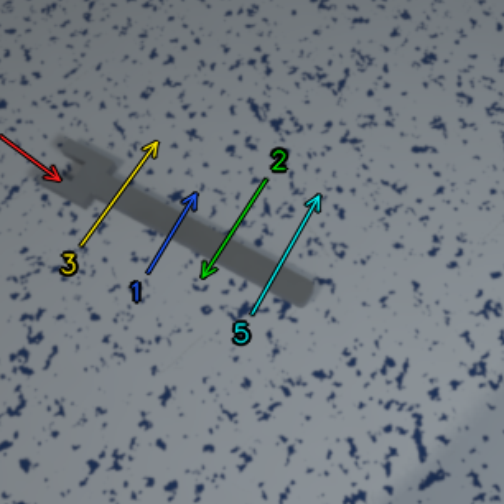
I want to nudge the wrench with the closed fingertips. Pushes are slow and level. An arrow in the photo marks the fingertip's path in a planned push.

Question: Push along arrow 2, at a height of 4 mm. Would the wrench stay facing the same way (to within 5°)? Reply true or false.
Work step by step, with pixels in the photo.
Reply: The push goes from (266, 179) to (203, 276).
In the photo, it goes mostly down.
The center of mass is at (165, 220).
The push's line passes right of the center of mass.
Pushing down, right of the center of mass, turns it clockwise.
Answer: false
